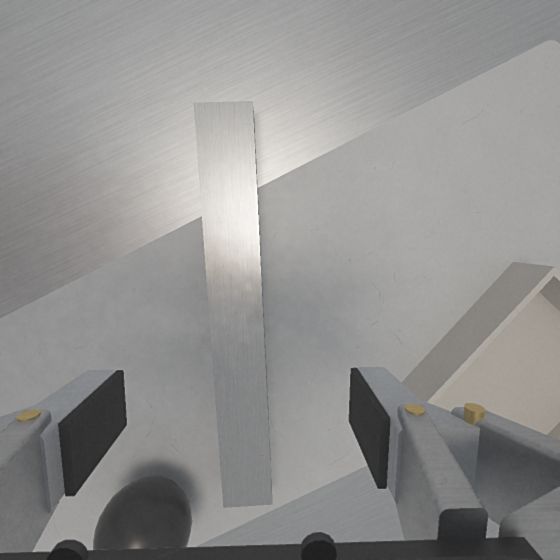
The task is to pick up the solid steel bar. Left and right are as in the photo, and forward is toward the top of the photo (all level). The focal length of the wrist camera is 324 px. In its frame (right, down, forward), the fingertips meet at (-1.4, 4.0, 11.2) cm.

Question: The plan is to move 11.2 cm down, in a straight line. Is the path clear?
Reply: Yes.

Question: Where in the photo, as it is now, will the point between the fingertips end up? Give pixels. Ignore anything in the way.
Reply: (253, 315)

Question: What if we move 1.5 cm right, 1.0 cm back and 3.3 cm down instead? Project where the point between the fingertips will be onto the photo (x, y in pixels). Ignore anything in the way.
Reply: (278, 379)

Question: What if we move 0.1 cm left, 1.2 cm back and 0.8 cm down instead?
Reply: (239, 414)
